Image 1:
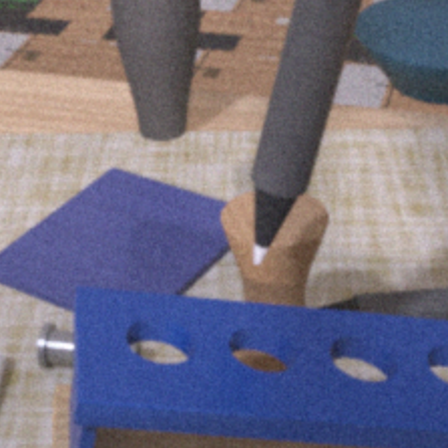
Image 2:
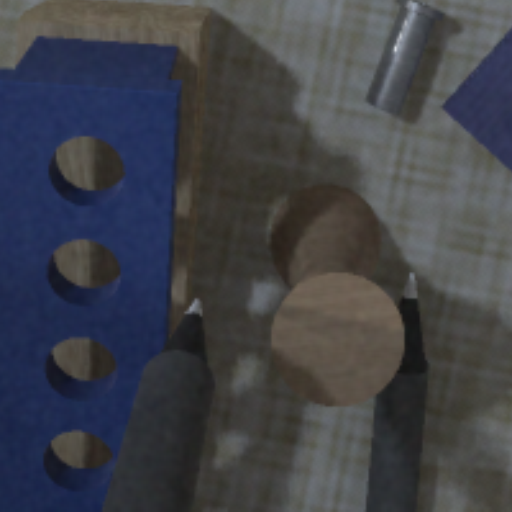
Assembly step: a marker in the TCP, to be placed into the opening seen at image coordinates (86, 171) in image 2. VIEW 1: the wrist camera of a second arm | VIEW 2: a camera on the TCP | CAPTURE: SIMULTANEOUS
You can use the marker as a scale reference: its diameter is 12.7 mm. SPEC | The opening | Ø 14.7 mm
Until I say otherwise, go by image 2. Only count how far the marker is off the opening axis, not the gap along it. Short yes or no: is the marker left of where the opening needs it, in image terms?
No

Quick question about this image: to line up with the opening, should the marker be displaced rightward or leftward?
It should be displaced leftward.

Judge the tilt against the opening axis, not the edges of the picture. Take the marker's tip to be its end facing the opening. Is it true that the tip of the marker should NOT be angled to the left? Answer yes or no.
no

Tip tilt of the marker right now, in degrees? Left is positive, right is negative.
-3°

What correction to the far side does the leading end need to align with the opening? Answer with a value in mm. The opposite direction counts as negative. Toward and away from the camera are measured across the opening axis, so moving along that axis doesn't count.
-17

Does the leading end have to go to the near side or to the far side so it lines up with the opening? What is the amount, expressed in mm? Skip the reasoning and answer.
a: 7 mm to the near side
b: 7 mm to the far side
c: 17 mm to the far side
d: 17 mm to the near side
d
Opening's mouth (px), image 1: (160, 340)
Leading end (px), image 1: (257, 263)
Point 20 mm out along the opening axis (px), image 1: (177, 261)
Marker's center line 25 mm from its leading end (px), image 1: (282, 169)
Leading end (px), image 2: (197, 302)
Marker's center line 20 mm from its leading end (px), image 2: (180, 373)
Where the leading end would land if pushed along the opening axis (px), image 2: (200, 283)
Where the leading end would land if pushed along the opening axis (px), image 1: (251, 285)

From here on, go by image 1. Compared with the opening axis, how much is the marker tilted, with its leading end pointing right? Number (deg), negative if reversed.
-1
